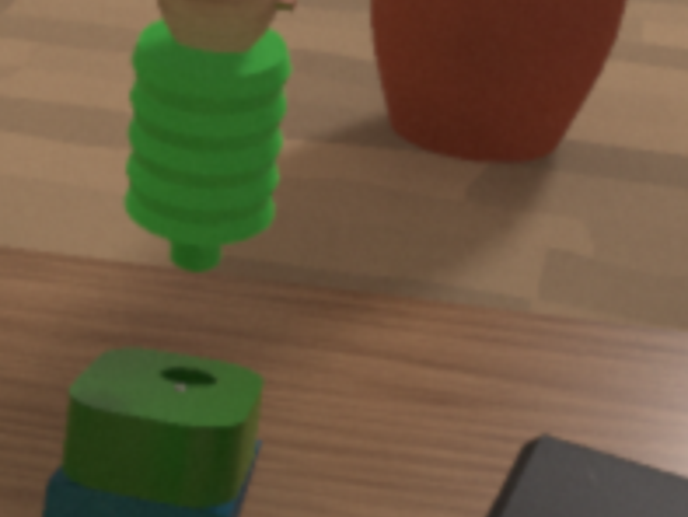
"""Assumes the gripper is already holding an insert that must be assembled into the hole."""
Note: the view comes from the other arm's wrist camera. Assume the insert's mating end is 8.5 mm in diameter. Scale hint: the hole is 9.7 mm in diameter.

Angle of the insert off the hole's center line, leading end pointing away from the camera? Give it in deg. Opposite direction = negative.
+21
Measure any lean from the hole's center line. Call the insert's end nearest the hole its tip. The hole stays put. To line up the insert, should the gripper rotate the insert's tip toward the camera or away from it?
Rotate the tip 21° toward the camera.
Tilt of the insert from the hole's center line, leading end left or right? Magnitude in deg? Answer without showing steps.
right, 1 degree
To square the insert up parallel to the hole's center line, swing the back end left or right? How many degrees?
right, 1 degree
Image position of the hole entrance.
(188, 376)
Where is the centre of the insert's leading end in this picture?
(194, 258)
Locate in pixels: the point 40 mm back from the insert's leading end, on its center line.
(213, 33)
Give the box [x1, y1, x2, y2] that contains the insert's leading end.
[170, 244, 219, 272]
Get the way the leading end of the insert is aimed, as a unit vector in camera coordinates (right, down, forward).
[-0.02, 0.85, 0.52]
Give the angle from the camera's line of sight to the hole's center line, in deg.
73 degrees
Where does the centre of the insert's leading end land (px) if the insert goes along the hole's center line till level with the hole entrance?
(180, 379)
